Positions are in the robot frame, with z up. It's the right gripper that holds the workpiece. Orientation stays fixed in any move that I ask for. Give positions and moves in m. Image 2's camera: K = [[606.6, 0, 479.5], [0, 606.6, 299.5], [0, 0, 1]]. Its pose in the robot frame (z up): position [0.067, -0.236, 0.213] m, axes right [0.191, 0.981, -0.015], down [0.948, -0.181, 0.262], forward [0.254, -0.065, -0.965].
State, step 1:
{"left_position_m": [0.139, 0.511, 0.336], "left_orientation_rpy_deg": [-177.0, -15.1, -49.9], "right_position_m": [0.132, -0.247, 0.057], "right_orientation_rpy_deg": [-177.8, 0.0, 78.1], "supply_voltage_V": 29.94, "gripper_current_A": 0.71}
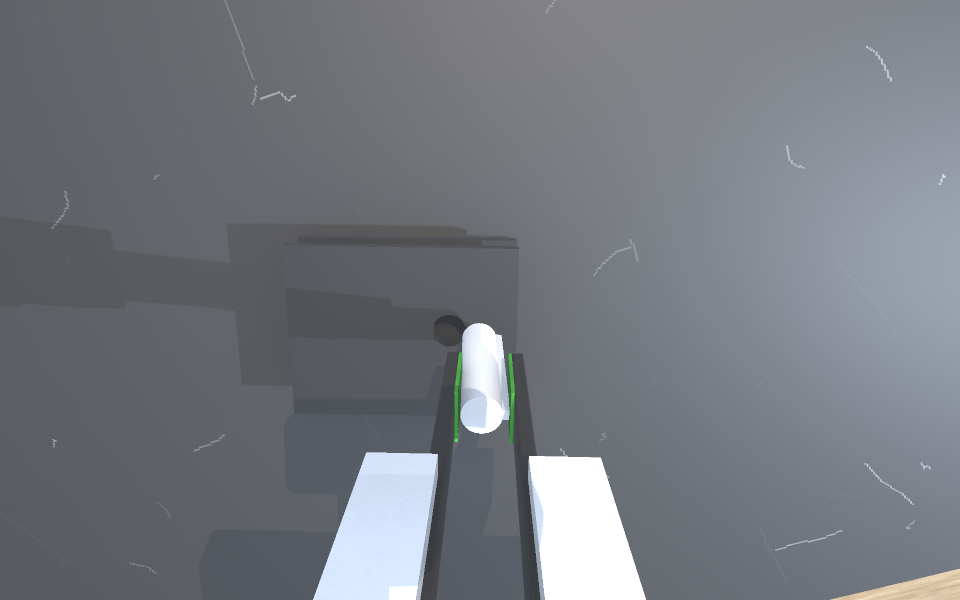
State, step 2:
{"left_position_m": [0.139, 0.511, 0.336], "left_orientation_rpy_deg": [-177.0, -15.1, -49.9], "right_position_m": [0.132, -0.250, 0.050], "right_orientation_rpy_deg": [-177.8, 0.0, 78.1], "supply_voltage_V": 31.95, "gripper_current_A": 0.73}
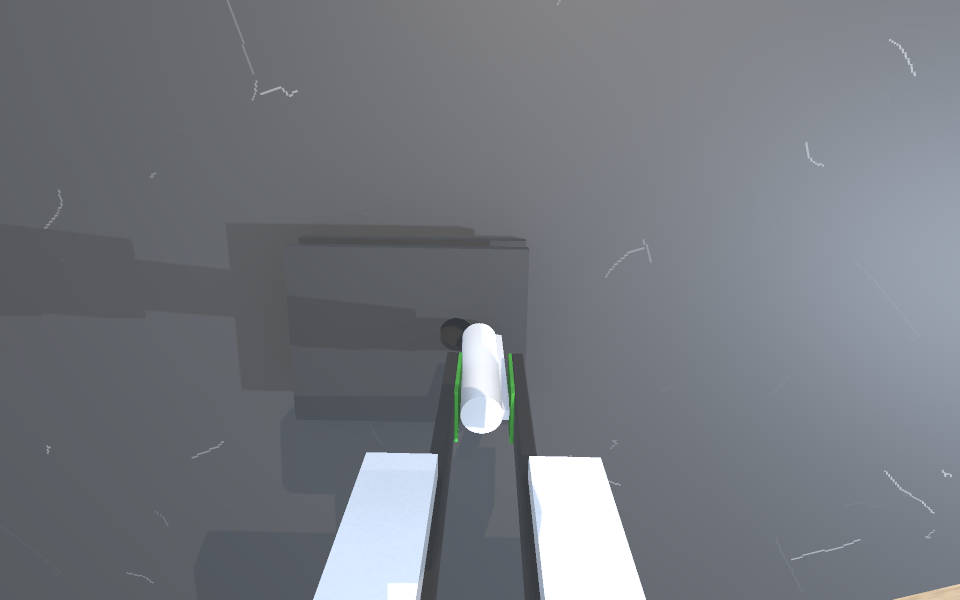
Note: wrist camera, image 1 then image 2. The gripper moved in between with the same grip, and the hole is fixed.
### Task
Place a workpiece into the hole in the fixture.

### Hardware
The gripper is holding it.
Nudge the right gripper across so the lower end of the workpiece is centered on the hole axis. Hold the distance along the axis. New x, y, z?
[0.130, -0.257, 0.050]

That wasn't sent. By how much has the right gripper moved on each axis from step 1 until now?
[0.000, -0.003, -0.007]

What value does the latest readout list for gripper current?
0.73 A

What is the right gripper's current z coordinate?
0.050 m
